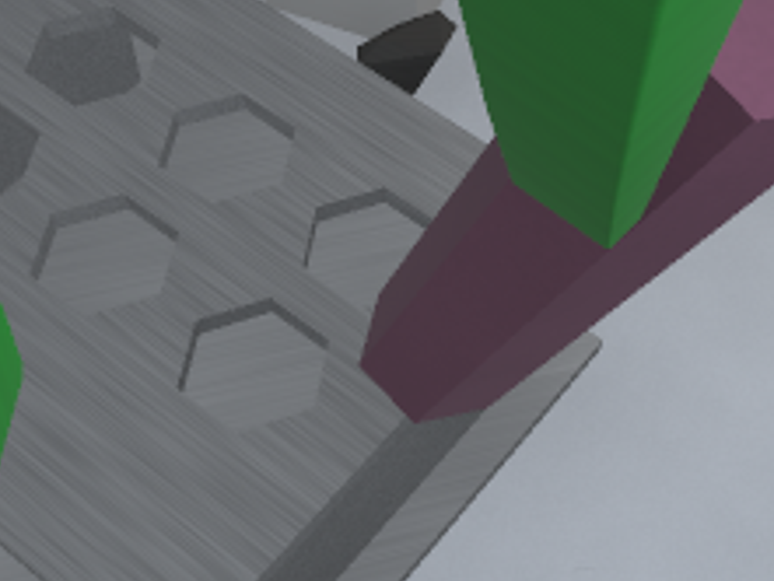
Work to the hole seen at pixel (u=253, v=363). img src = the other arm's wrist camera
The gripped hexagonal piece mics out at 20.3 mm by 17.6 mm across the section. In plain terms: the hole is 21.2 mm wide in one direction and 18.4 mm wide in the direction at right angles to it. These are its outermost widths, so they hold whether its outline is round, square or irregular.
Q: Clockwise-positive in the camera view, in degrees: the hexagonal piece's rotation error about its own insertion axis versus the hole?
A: 4°
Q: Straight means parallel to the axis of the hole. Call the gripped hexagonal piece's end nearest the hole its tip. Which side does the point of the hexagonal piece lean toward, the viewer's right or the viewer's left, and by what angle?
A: The viewer's left, 13°
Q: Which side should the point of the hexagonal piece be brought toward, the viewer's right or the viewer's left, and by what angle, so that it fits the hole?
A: The viewer's right, 13°
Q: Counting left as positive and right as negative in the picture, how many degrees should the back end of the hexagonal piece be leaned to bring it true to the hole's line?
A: 13°
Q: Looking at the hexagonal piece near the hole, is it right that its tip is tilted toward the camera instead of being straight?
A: No
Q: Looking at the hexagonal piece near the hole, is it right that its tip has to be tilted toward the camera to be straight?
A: Yes
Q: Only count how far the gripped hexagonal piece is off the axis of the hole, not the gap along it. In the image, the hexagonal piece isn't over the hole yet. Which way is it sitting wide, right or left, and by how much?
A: Right, 23 mm
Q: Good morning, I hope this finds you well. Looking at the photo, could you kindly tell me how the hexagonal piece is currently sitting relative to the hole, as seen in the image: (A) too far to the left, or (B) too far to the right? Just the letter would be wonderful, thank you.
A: B
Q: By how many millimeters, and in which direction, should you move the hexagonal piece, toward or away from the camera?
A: 4 mm away from the camera
